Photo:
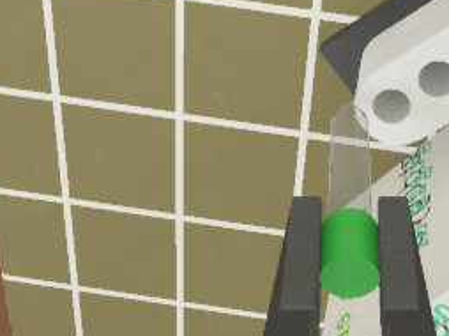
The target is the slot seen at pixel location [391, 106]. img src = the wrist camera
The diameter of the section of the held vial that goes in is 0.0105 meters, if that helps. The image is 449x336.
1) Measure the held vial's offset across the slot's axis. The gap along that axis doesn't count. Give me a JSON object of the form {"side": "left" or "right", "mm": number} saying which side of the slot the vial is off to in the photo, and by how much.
{"side": "left", "mm": 12.2}
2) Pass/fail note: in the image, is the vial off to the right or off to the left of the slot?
Off to the left
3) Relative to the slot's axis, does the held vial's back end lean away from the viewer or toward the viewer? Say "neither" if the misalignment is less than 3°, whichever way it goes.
away
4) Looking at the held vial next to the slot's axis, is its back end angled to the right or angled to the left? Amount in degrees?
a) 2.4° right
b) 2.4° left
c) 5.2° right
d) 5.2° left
c
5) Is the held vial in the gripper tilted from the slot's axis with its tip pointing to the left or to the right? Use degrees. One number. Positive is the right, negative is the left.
-5.2
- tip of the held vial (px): (350, 104)
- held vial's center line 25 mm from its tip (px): (350, 156)
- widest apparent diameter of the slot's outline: 39 px
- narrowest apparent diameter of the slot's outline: 34 px
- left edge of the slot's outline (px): (372, 104)
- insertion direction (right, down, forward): [0.08, -0.46, 0.88]
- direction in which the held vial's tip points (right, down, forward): [0.00, -0.56, 0.83]
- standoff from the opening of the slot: 3.0 mm
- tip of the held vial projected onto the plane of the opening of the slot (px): (350, 100)
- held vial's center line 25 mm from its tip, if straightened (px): (342, 147)
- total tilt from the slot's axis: 8.0°
